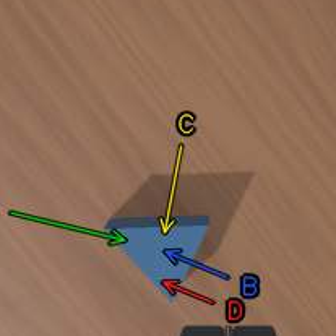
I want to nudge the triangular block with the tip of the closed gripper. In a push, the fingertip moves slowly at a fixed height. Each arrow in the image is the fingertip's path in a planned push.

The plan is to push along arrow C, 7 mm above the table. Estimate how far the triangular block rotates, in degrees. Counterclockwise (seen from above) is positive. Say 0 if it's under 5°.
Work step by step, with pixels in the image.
The push goes from (181, 145) to (164, 232).
In the image, it goes mostly down.
The center of mass is at (163, 247).
The push's line passes through the center of mass.
Pushing down, through the center of mass, slides it with almost no turn.
Answer: 0
